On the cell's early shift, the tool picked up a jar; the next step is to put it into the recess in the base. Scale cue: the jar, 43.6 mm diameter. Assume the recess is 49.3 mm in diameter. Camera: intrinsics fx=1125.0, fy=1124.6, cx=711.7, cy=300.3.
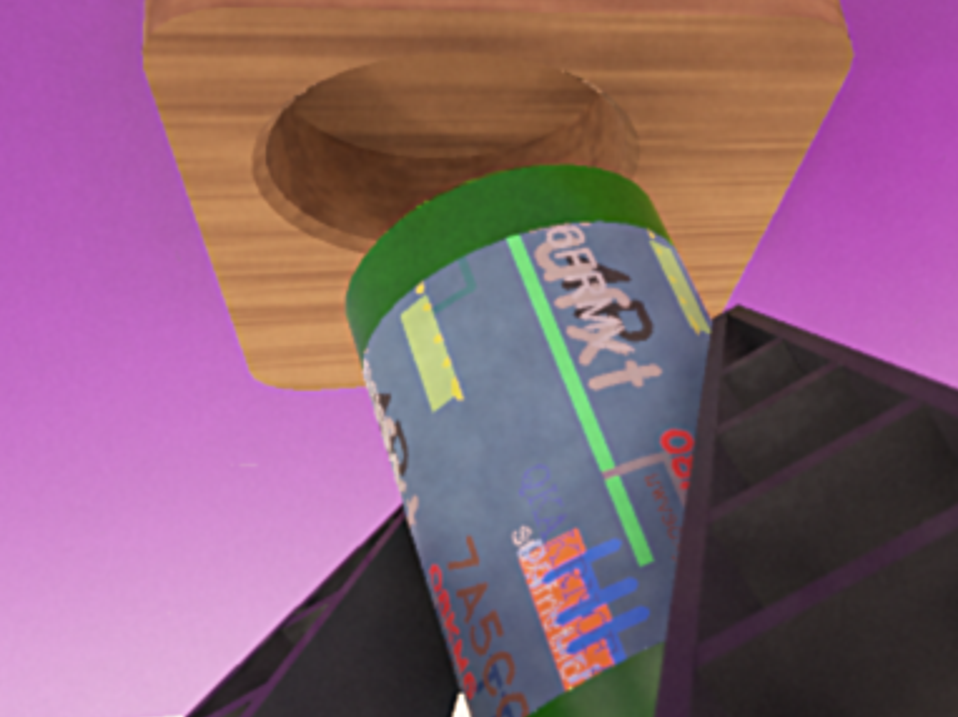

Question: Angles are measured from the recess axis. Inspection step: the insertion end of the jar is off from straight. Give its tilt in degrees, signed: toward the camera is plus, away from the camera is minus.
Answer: -6.6°
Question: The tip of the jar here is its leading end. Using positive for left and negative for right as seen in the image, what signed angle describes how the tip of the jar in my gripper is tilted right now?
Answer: 13.0°
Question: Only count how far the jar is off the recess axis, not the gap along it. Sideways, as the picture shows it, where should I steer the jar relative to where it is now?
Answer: Further left
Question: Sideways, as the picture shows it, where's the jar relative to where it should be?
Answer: Too far right
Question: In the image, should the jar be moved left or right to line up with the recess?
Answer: Left
